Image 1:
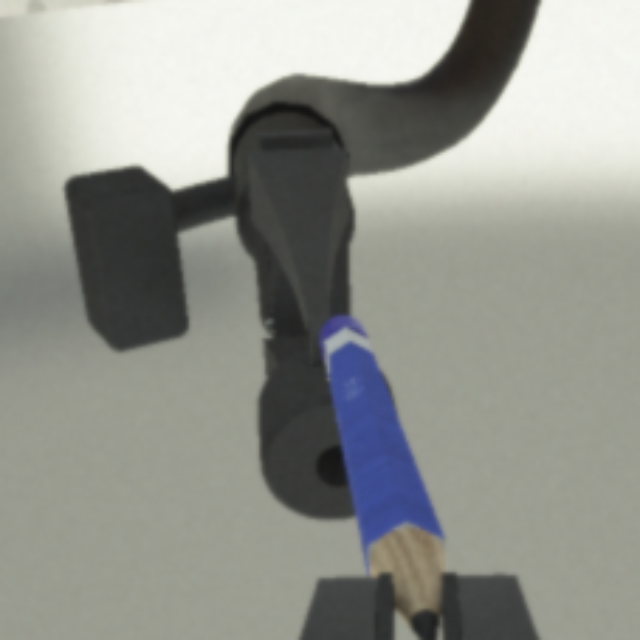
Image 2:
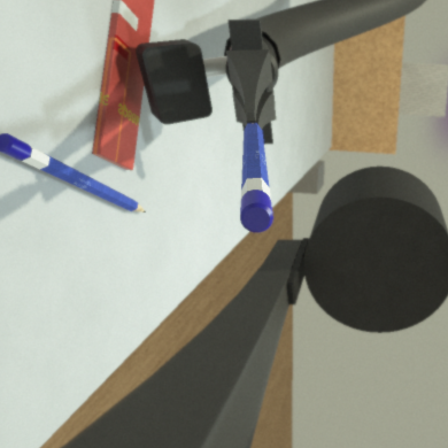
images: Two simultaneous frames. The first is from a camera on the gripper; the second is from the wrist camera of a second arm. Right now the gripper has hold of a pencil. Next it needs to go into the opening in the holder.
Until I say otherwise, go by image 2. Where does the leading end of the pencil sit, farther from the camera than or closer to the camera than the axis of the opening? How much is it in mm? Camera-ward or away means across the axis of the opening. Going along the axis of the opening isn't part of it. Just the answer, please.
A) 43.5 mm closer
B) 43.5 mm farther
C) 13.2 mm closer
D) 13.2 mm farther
D
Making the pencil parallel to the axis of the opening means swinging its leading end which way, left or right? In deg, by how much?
Left, 14°
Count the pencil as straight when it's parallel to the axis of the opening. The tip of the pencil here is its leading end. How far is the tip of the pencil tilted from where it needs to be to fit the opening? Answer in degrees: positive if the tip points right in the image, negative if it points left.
+14°
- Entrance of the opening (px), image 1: [340, 466]
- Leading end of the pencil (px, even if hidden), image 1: [342, 337]
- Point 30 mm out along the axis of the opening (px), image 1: [352, 541]
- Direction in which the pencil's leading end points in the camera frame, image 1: [-0.11, -0.37, 0.92]
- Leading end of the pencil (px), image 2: [256, 219]
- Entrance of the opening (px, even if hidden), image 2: [382, 229]
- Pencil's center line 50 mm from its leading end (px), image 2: [254, 170]
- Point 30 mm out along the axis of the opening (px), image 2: [382, 194]
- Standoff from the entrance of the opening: 10.3 mm
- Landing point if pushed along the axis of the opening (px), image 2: [247, 233]
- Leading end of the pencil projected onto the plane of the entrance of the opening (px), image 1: [338, 316]
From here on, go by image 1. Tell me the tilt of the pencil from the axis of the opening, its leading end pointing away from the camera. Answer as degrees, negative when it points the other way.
14
